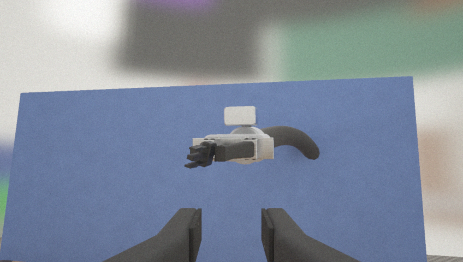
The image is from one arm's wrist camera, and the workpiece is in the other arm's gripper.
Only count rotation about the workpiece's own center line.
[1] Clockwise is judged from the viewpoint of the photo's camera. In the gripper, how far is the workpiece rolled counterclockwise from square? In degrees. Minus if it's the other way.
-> -16
